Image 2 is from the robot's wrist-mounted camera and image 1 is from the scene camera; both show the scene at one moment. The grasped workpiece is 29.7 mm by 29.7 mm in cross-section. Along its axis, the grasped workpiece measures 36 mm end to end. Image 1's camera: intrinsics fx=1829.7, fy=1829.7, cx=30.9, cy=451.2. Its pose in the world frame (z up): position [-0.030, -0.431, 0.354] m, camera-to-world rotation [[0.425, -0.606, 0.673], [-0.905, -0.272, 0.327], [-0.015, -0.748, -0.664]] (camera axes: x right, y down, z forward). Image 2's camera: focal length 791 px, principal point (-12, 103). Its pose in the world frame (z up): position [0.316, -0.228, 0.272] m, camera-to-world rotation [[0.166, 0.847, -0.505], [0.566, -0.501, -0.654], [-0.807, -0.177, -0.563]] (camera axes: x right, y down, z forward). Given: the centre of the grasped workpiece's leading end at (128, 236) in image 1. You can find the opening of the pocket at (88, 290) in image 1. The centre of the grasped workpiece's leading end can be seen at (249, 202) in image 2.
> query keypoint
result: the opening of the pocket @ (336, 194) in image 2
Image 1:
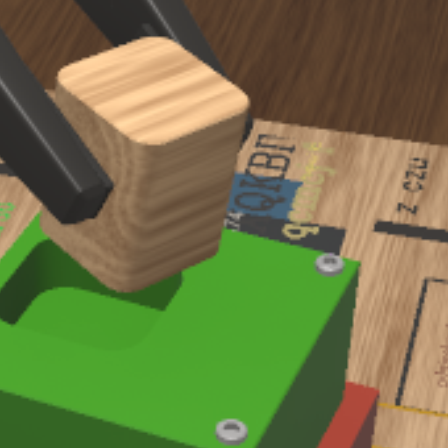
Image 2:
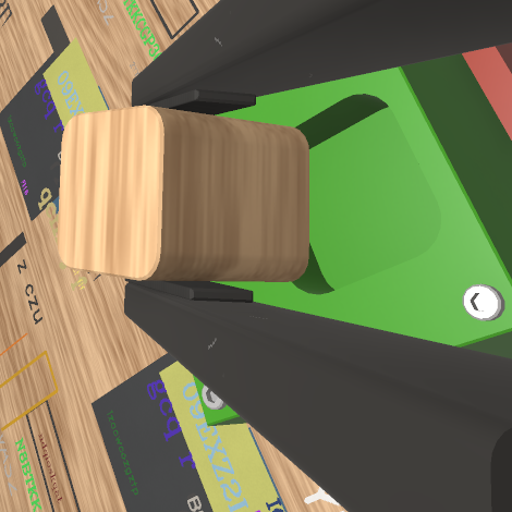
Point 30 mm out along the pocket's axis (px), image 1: (89, 172)
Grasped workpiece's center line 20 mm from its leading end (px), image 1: (142, 157)
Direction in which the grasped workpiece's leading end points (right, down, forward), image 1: [-0.09, 0.71, 0.70]
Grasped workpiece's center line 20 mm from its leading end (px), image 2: (174, 196)
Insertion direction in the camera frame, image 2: [0.81, 0.18, 0.56]
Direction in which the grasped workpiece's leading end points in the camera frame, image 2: [0.87, 0.12, 0.48]
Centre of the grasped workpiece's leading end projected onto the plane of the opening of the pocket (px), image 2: (298, 210)
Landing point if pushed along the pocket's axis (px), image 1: (127, 302)

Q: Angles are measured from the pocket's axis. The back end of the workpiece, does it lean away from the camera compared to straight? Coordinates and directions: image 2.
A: Yes

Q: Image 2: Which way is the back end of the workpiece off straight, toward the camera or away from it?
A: Away from the camera, by 6°.

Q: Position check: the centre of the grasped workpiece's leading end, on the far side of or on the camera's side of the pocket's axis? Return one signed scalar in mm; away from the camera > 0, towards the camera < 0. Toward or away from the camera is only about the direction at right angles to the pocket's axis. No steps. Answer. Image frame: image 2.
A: +7.9

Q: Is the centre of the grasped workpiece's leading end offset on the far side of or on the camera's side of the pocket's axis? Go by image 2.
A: Far side

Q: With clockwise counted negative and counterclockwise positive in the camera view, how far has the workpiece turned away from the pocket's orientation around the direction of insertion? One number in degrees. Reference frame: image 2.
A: -26°

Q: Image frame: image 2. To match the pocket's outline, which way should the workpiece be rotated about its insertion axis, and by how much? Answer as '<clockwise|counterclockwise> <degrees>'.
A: counterclockwise 26
